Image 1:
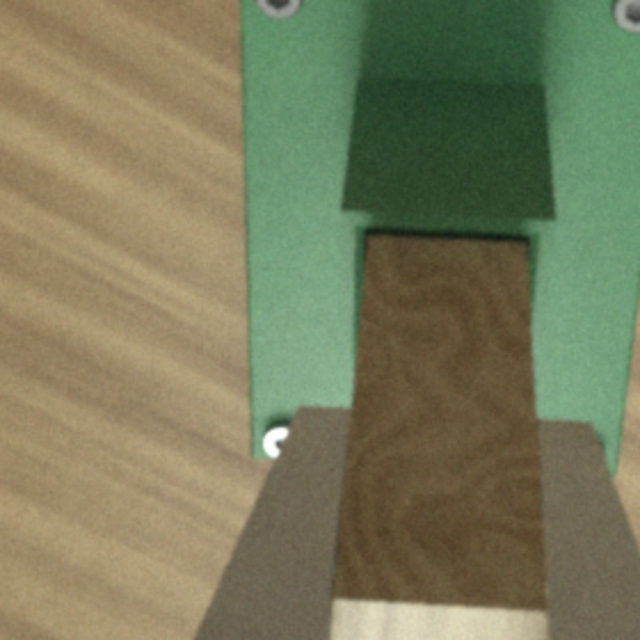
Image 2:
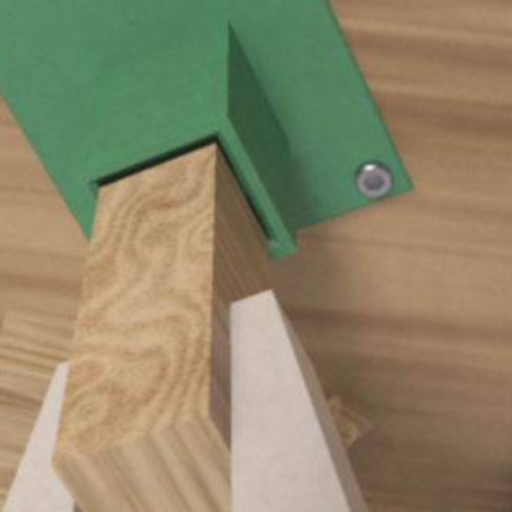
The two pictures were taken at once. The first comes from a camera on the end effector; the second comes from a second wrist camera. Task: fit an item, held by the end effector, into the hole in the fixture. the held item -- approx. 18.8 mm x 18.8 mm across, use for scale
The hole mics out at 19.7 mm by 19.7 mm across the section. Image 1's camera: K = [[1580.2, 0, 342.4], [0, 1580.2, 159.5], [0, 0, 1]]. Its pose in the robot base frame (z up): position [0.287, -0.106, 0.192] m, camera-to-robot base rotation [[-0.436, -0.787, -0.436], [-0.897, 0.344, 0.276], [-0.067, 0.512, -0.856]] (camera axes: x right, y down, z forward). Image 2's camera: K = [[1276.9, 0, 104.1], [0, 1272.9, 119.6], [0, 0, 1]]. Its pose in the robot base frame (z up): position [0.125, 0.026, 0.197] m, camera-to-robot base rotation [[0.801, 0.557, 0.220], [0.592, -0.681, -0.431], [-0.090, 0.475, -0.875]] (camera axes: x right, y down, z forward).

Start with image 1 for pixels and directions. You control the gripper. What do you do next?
It's lined up and straight, so slide it straight in.
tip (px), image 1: (443, 304)
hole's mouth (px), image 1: (443, 303)
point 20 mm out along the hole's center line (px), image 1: (441, 410)
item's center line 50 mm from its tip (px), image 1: (436, 616)
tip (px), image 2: (184, 215)
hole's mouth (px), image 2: (184, 214)
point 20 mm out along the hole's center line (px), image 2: (179, 294)
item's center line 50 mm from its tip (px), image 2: (169, 452)
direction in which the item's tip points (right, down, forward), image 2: [0.09, -0.48, 0.87]
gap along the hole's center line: 0.2 mm
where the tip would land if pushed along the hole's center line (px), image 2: (184, 215)
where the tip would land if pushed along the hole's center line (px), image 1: (443, 303)
